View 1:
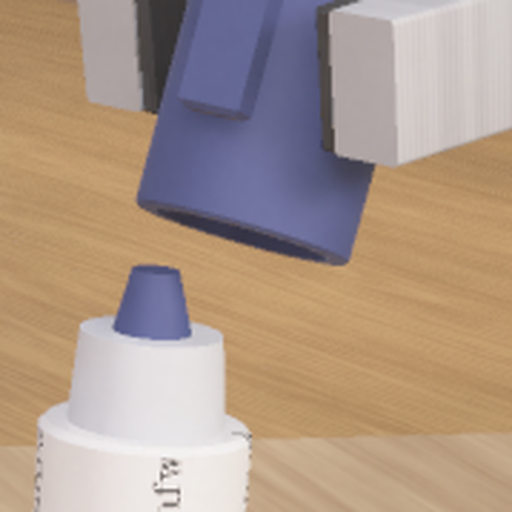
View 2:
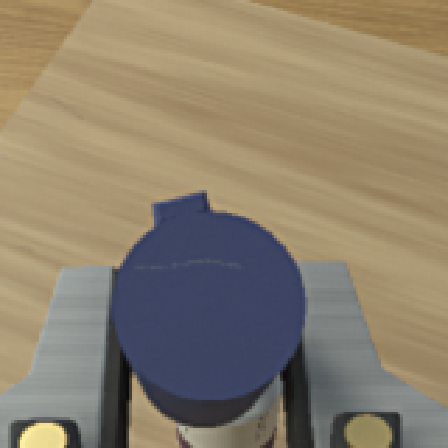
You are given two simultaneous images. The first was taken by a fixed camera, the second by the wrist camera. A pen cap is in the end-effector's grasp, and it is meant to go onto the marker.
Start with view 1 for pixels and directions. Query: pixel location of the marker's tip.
(156, 269)

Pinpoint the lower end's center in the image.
(241, 235)

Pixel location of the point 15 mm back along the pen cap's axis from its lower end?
(289, 58)

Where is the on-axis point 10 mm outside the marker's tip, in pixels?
(164, 147)

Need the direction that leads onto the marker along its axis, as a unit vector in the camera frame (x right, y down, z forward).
[-0.09, 0.93, 0.36]

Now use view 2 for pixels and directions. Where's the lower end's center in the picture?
(203, 361)

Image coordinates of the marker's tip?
(228, 333)

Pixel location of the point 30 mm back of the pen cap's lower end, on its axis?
(207, 321)

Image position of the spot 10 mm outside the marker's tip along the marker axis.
(228, 298)

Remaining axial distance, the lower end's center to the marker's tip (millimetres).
3.1 mm

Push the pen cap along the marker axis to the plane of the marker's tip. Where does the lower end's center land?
(203, 371)

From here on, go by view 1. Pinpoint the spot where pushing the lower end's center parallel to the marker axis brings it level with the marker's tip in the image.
(238, 272)

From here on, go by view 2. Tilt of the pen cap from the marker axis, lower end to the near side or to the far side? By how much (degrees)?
Far side, 18°

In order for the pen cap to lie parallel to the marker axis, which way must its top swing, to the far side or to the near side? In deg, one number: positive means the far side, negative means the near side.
18

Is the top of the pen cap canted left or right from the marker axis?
Right

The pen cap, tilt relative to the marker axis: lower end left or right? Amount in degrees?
Left, 2°

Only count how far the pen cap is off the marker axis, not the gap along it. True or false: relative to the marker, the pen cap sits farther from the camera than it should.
False

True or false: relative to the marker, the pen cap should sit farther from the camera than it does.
True

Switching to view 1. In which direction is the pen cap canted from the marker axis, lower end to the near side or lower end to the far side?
Near side
